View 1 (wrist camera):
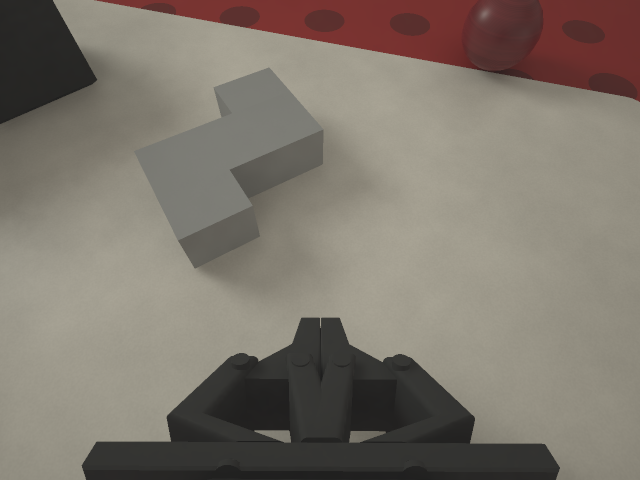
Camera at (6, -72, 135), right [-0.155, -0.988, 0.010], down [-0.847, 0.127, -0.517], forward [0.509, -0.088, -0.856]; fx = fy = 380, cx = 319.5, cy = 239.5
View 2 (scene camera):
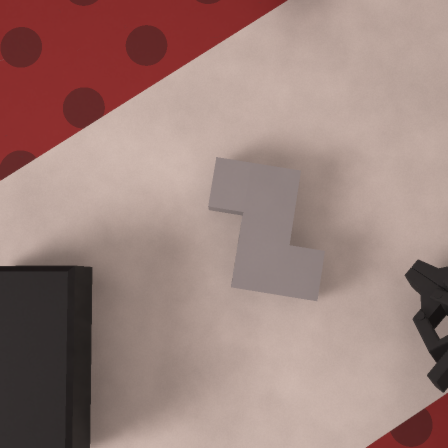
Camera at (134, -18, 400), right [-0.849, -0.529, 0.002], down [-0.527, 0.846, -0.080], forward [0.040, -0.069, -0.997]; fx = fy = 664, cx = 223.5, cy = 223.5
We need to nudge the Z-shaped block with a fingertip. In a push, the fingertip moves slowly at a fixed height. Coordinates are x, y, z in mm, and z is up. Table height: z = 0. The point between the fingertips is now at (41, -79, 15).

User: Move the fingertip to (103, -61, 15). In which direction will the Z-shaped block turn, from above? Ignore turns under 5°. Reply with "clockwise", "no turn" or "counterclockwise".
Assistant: no turn

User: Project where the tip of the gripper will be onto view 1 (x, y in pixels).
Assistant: (252, 192)

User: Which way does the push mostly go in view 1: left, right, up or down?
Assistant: up

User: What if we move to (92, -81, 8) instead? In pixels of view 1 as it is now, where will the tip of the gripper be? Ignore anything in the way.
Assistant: (304, 219)

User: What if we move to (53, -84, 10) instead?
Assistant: (329, 307)

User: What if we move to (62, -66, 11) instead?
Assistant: (273, 290)
